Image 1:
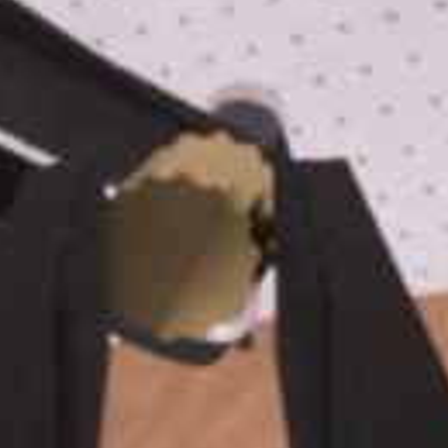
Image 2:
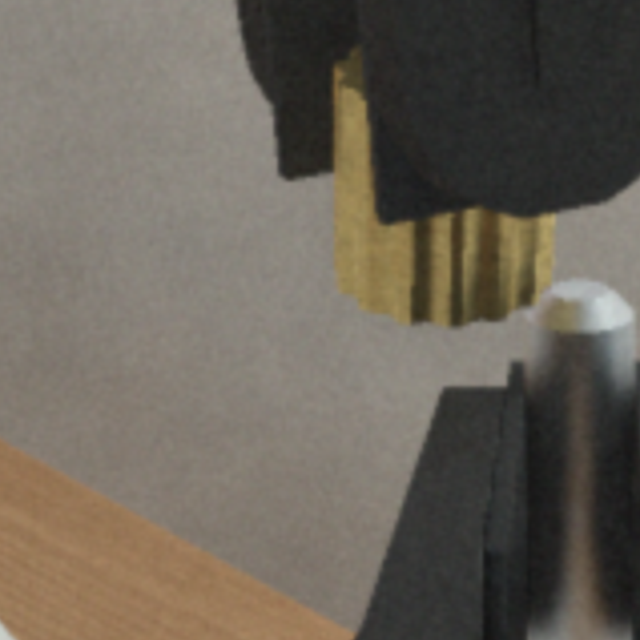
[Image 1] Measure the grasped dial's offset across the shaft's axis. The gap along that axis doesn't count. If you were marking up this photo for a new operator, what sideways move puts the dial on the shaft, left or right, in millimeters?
Right, 2.1 mm
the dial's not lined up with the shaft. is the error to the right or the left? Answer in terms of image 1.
to the left
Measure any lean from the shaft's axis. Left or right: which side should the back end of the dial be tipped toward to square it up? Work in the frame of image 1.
Right
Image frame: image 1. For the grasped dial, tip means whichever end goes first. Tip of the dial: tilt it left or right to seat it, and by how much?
Left by 9°
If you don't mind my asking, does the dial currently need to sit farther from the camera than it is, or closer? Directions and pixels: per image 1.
farther
